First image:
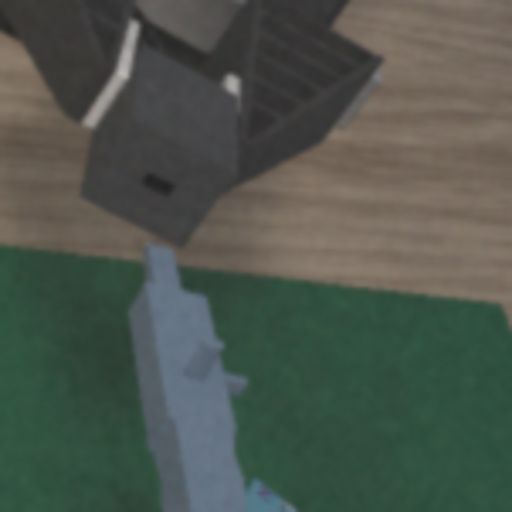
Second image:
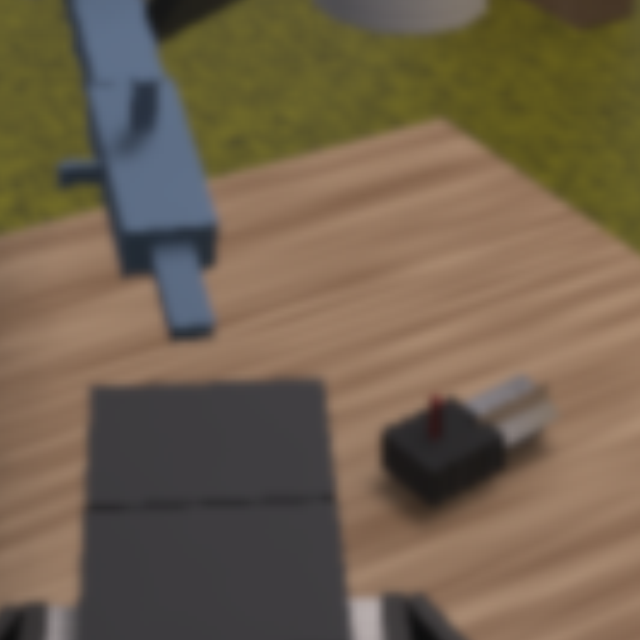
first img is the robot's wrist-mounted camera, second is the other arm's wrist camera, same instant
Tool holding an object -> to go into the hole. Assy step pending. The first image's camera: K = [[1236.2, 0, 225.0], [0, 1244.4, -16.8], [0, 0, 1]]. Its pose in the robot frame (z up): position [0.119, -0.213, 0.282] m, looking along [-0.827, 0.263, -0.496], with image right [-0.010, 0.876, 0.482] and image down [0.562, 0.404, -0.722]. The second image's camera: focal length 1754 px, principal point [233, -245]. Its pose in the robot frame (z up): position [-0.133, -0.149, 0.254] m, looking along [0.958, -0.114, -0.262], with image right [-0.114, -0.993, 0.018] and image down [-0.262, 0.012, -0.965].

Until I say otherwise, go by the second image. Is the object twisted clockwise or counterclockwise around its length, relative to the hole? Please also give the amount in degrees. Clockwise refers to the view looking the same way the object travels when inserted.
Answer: Can't tell exactly from this view: somewhere between 7.0° clockwise and 23.0° counterclockwise. I'd look again from closer, or from another side.
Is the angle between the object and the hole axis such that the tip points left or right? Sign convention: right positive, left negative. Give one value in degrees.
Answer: 10.7
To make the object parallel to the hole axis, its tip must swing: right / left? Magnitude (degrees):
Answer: 10.7° left
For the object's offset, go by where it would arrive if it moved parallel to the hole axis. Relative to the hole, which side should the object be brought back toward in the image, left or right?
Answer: Right
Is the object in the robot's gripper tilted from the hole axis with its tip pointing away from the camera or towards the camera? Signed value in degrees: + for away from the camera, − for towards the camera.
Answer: 1.8
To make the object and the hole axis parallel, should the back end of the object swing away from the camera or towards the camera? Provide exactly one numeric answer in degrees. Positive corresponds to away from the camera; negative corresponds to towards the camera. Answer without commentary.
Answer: 1.8
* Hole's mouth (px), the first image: [157, 185]
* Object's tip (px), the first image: [157, 251]
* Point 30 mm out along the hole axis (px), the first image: [144, 320]
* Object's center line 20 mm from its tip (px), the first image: [177, 357]
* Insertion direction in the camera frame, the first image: [0.00, -0.41, 0.91]
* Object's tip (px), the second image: [193, 333]
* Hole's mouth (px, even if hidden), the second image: [210, 459]
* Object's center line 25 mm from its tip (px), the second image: [142, 152]
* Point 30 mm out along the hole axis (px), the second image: [203, 212]
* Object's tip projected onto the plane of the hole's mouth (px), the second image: [195, 464]
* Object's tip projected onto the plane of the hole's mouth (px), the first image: [162, 191]
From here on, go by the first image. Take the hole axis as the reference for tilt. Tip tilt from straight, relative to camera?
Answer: 3.0° toward the camera.
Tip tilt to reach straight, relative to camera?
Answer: 3.0° away from the camera.
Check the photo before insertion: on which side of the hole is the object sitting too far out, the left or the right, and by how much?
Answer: The right, 1 mm
